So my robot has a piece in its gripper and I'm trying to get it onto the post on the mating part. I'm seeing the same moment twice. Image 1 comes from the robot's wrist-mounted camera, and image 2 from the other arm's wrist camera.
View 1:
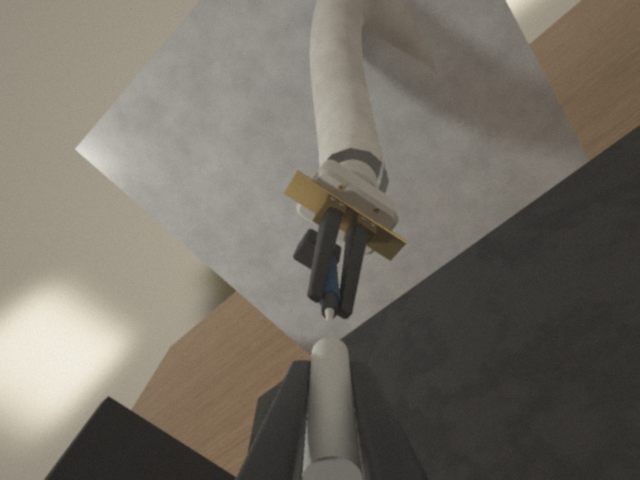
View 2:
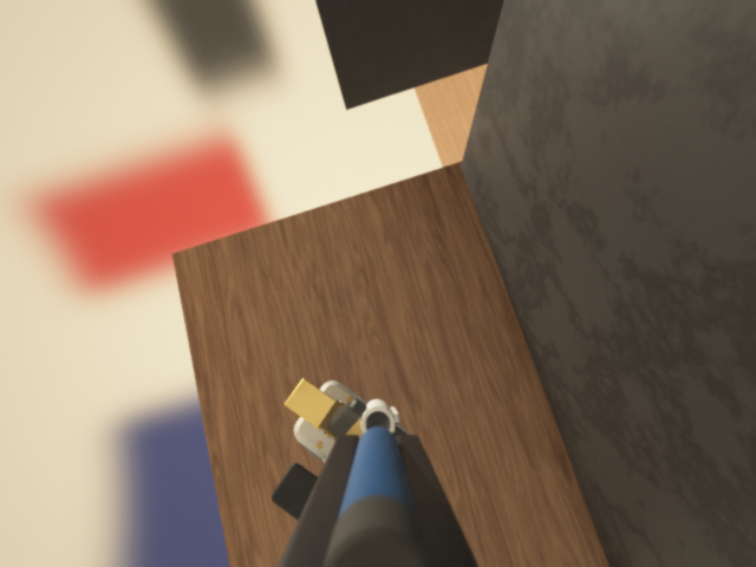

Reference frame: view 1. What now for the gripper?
It's lined up and straight, so push it straight on.

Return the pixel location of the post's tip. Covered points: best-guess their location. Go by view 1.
(329, 320)

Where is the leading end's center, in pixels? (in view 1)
(329, 352)

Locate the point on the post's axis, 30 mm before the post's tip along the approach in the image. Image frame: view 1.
(330, 365)

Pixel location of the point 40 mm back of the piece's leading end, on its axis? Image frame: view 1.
(331, 448)

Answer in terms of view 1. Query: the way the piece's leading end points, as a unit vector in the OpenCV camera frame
[0.02, -0.25, 0.97]

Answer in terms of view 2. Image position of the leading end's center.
(378, 424)

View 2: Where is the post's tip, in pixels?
(378, 434)

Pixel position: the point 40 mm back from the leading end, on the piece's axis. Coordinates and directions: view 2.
(377, 414)

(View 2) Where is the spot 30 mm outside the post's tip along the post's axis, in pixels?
(378, 422)

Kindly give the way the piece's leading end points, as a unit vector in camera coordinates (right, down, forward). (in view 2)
[0.01, -0.25, -0.97]

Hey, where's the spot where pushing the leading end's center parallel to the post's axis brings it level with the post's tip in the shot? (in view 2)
(378, 434)

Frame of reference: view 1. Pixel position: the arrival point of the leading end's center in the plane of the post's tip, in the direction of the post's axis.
(329, 321)
